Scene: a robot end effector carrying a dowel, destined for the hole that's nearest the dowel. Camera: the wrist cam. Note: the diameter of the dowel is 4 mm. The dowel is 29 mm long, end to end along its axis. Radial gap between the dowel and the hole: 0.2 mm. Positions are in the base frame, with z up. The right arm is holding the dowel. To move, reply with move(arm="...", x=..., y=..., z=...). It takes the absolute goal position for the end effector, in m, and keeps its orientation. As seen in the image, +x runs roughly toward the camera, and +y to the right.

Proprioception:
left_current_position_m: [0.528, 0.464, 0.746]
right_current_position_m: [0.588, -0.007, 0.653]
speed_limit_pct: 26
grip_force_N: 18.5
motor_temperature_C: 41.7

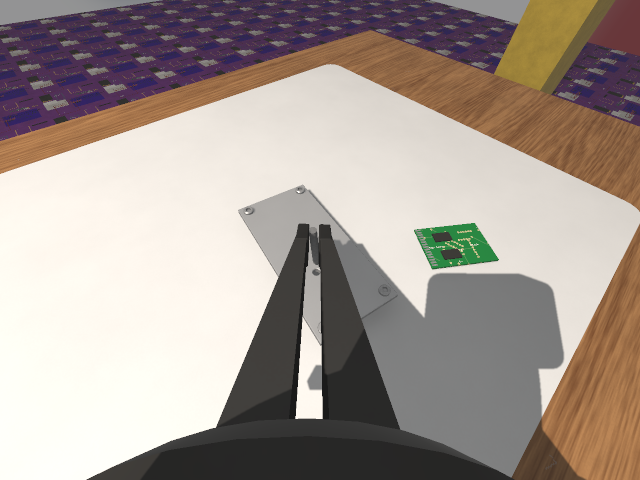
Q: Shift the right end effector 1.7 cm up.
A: move(arm="right", x=0.588, y=-0.007, z=0.670)
